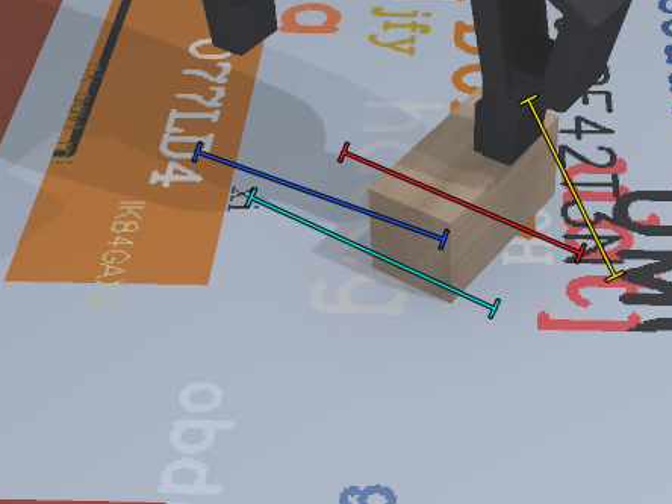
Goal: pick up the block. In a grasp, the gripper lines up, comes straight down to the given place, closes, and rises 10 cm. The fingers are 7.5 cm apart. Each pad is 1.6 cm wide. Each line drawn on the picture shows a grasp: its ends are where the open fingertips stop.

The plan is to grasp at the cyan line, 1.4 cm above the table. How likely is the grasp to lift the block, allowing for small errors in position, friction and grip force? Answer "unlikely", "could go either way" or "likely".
unlikely
